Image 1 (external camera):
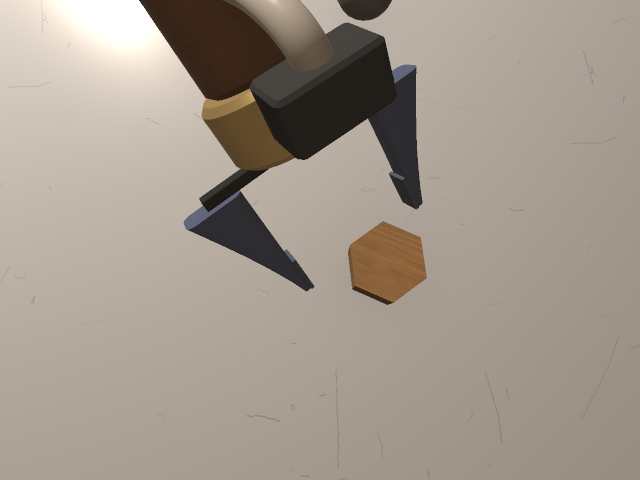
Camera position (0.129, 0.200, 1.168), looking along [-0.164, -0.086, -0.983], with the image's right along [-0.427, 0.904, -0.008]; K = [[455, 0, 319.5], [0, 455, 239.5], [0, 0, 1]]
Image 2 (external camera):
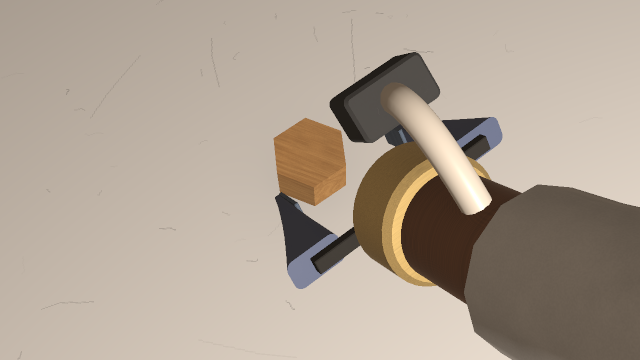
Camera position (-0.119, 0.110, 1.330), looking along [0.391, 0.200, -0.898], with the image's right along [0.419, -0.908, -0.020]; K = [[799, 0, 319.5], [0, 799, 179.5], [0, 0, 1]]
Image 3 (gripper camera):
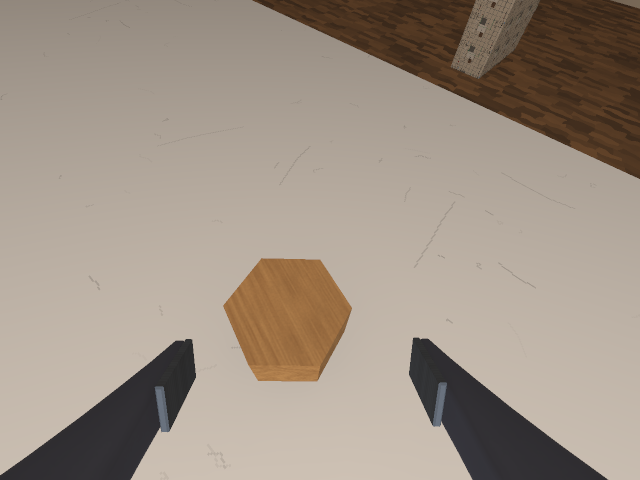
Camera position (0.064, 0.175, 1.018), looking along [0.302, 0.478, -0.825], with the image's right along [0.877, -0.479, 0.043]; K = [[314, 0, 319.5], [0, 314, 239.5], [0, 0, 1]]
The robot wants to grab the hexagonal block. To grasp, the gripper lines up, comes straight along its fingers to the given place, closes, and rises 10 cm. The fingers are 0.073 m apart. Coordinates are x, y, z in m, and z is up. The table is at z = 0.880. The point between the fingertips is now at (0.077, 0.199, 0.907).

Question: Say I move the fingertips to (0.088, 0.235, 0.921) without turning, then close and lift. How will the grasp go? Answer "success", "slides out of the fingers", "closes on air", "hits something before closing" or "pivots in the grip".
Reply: closes on air

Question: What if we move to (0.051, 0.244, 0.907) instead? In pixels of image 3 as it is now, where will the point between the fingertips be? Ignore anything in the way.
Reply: (190, 282)

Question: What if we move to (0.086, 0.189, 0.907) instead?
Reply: (342, 370)
